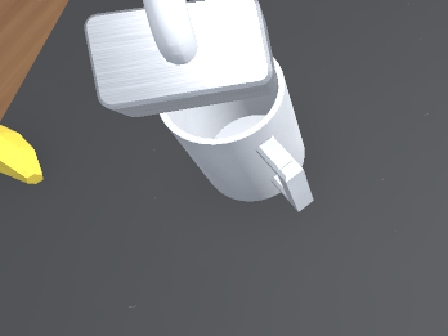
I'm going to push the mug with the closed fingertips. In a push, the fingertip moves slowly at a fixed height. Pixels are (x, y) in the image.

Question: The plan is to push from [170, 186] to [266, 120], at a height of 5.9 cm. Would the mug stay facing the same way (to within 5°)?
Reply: No.

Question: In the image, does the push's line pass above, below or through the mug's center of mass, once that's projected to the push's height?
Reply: Below it

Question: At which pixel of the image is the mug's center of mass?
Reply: [248, 137]

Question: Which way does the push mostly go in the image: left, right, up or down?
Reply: right
